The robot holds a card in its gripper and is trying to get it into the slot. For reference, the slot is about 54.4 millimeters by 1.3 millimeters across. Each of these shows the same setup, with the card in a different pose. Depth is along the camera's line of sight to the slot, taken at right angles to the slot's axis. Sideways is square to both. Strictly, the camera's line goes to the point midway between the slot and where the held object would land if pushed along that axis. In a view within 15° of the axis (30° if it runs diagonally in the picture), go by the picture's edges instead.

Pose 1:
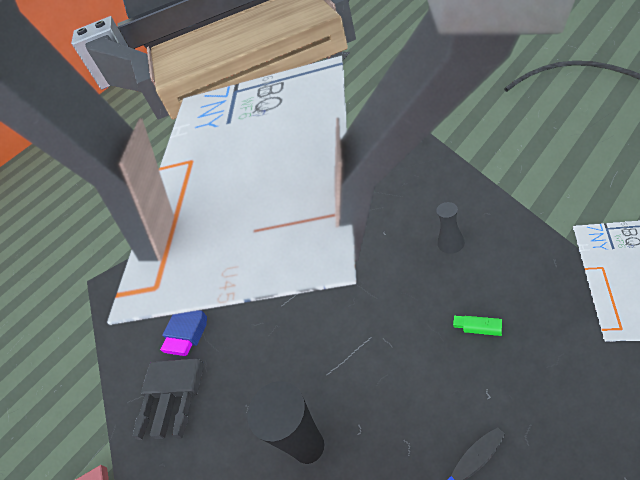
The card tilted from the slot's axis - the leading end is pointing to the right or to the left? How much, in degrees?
19° right
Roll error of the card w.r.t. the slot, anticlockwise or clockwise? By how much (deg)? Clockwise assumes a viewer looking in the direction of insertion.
2° anticlockwise
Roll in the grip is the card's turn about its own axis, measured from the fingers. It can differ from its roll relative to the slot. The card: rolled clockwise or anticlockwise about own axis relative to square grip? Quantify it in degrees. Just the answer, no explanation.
16° anticlockwise
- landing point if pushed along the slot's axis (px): [254, 68]
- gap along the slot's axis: 9 mm

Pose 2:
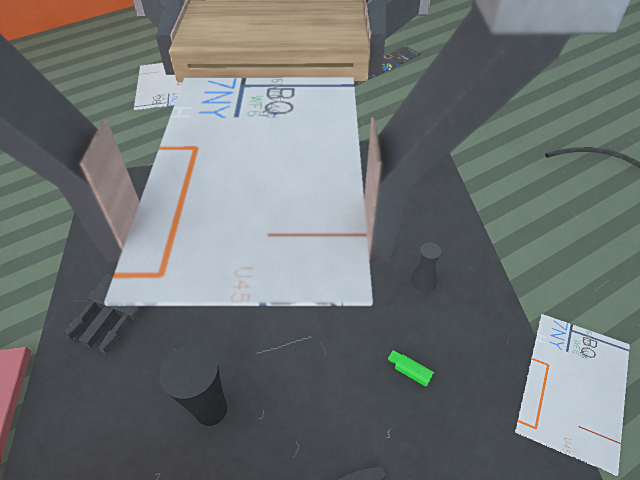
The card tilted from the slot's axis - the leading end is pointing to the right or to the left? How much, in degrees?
0°
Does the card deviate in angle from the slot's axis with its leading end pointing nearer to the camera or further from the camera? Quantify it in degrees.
0°
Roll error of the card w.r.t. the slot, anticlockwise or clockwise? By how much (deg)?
0°
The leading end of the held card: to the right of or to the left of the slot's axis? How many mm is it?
0 mm
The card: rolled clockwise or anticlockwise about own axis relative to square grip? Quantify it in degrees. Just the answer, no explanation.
0°
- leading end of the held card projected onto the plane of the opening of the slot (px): [270, 66]
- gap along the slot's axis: 8 mm

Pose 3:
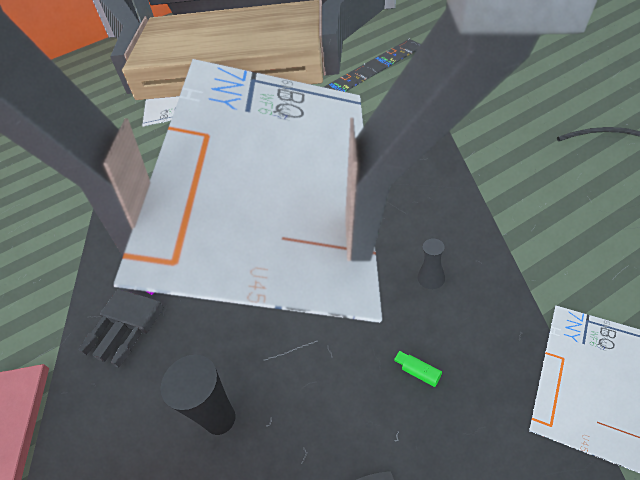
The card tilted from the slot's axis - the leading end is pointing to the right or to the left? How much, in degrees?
0°
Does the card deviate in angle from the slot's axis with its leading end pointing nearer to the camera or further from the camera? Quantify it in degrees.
0°
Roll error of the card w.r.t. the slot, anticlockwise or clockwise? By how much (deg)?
19° clockwise
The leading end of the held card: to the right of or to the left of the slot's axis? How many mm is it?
17 mm right
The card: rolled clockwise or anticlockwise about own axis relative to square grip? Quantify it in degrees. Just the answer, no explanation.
14° clockwise
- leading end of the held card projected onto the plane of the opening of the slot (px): [279, 71]
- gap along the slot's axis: 4 mm

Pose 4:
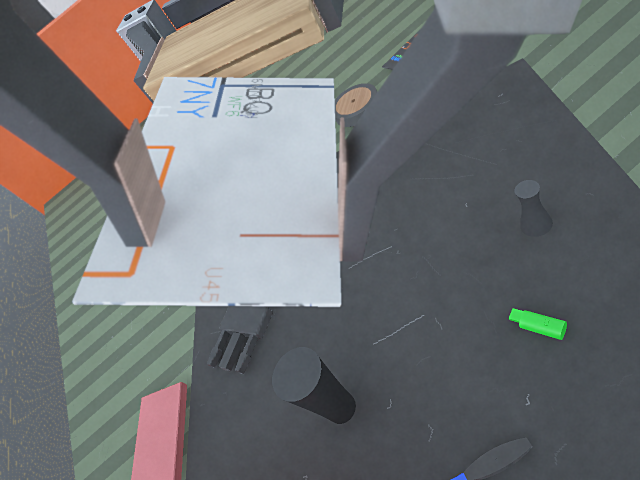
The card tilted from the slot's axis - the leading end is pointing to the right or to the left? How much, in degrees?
0°
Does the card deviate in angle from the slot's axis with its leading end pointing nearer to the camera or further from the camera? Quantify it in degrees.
0°
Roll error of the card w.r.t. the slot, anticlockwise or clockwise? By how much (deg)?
26° clockwise
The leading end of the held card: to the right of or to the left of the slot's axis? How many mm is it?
7 mm right
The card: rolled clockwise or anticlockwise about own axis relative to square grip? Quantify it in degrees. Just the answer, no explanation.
1° clockwise
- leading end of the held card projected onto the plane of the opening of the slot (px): [252, 62]
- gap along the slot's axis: 10 mm

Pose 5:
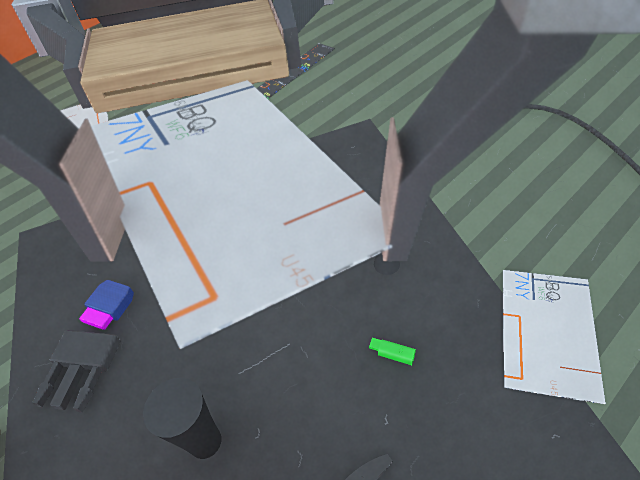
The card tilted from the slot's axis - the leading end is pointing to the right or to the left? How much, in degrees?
18° left
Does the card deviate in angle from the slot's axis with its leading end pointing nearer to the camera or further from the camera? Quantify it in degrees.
5° further
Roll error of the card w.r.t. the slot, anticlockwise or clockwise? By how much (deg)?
4° clockwise
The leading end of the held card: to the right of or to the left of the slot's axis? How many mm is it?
7 mm left
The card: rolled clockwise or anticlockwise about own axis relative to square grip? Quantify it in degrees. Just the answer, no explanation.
1° anticlockwise
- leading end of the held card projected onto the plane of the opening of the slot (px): [168, 89]
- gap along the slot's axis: 9 mm

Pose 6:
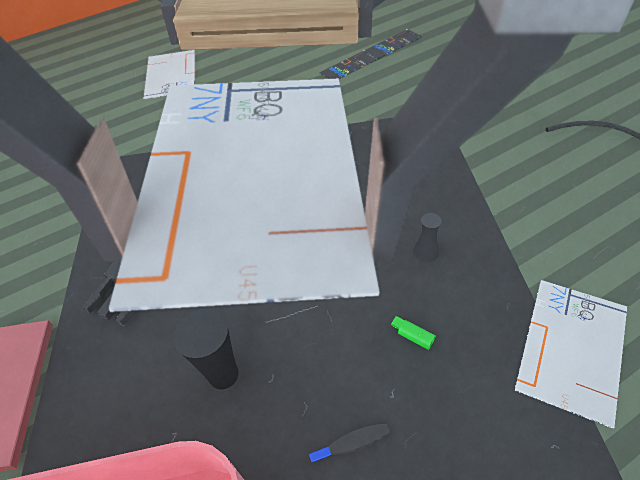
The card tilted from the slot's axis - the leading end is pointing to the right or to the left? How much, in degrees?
4° left
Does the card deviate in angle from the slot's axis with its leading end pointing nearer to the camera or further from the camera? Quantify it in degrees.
3° further
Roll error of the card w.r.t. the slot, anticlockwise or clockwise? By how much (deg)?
2° clockwise
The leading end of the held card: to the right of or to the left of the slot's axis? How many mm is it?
1 mm left
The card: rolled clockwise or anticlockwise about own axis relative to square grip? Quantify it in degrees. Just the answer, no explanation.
0°
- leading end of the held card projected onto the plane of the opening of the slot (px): [262, 39]
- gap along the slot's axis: 29 mm

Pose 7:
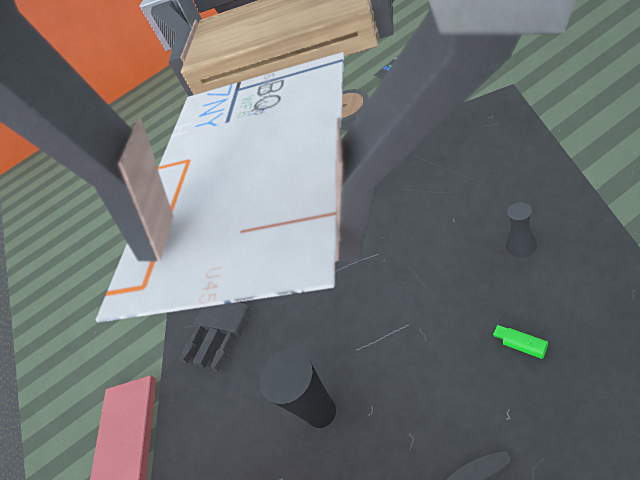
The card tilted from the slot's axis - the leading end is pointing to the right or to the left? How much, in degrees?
3° right
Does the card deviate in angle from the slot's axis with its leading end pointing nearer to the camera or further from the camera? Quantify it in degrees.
1° nearer
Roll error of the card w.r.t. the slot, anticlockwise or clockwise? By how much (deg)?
1° anticlockwise
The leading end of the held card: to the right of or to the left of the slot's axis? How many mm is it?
4 mm left
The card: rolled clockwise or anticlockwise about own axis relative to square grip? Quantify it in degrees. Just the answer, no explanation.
18° anticlockwise
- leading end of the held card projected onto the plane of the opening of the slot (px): [264, 63]
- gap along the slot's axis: 8 mm

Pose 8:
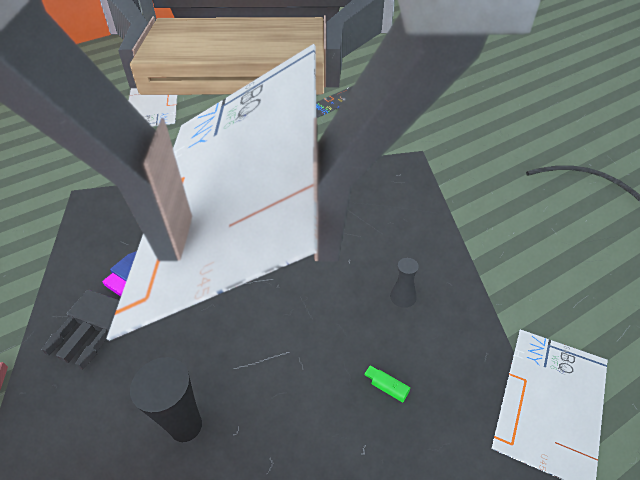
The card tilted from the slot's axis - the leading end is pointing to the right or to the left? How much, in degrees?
0°
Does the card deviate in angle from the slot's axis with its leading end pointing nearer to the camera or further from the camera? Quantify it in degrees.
1° further
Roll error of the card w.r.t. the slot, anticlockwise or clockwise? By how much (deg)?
31° anticlockwise
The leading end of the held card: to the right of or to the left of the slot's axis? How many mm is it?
6 mm right
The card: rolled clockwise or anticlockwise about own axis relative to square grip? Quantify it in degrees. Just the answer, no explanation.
31° anticlockwise
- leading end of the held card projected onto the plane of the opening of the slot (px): [247, 74]
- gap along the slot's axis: 9 mm
